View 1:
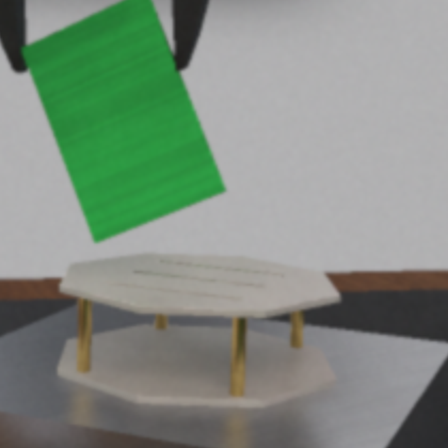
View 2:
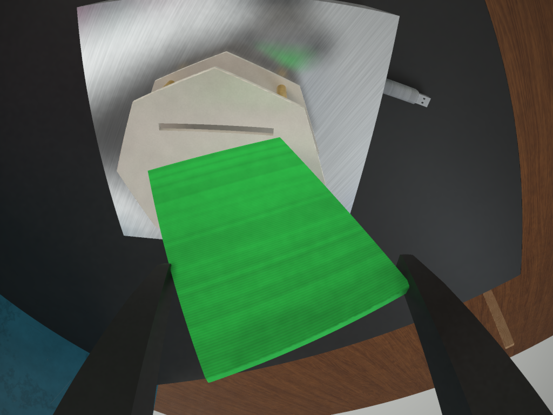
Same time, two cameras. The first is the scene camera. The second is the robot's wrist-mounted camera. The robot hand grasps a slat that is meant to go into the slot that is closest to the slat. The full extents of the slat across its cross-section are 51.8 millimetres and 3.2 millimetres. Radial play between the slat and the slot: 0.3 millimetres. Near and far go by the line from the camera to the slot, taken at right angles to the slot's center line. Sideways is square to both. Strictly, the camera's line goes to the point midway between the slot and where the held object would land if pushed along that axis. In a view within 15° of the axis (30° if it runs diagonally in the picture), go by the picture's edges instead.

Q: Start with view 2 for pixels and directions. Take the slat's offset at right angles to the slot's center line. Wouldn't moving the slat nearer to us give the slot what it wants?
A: No

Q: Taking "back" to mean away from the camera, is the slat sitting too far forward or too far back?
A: too far forward

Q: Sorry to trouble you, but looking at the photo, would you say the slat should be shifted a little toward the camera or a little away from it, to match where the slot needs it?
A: away

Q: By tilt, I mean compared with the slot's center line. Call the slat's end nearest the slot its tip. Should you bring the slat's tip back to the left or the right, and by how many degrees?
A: The right, 23.9°

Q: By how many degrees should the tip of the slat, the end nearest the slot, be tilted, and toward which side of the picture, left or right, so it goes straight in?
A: 23.9° to the right

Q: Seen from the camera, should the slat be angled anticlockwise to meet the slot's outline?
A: No

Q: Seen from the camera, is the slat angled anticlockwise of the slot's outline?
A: Yes

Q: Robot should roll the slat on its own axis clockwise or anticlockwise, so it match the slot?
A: clockwise

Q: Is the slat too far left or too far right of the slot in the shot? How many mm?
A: Right, 4 mm
